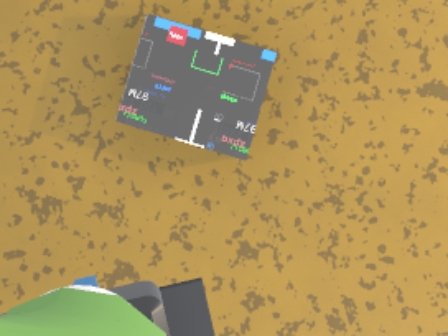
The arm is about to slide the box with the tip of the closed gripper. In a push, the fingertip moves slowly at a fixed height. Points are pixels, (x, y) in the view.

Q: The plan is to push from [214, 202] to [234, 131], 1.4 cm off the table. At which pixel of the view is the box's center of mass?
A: [194, 86]

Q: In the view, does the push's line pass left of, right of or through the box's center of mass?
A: Right of it

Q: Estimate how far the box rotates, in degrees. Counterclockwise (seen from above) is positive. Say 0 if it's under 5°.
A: 17
